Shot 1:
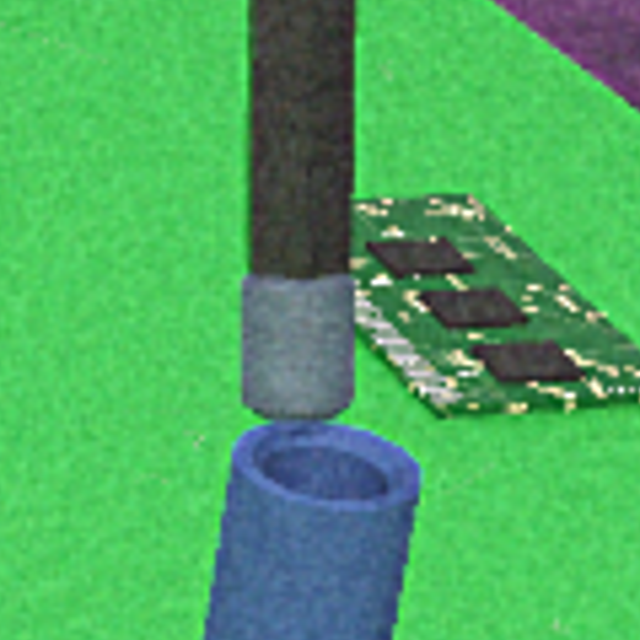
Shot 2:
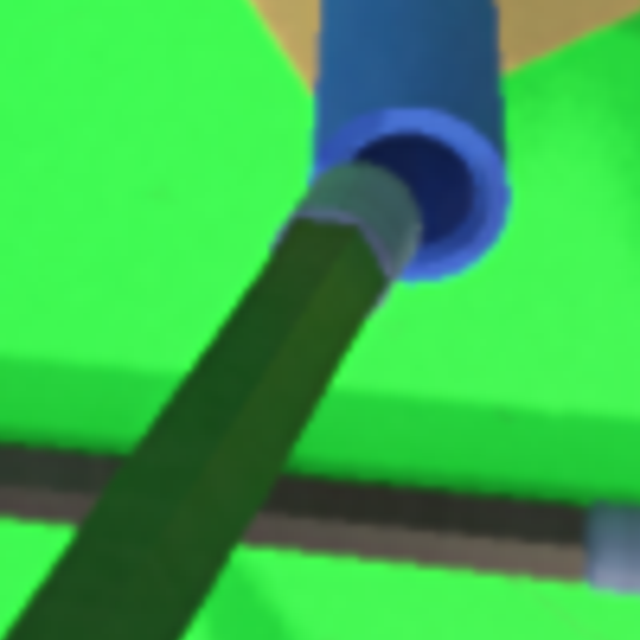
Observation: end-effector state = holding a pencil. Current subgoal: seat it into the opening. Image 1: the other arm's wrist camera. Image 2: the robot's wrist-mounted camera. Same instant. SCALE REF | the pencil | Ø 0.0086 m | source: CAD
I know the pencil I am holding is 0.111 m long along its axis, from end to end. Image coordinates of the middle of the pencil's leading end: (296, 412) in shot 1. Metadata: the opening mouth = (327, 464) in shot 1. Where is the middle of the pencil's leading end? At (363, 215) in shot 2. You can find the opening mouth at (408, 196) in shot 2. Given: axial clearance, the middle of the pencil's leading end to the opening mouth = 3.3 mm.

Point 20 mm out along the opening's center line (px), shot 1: (368, 225)
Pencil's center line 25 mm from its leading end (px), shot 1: (300, 86)
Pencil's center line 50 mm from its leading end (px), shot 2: (157, 537)
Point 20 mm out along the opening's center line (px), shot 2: (409, 352)
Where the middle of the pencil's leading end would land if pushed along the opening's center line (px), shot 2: (364, 191)
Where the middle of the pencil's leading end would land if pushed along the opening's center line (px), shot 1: (289, 450)
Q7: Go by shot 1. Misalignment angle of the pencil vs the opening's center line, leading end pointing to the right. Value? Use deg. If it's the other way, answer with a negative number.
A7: +8
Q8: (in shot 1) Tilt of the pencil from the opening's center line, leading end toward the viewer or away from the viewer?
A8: Toward
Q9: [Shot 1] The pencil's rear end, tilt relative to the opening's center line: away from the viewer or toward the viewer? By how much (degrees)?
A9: Away, 12 degrees
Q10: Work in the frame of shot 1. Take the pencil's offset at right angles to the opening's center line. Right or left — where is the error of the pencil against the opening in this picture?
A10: Left
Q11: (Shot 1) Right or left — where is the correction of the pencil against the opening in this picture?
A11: Right
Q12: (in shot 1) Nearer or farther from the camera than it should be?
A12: farther
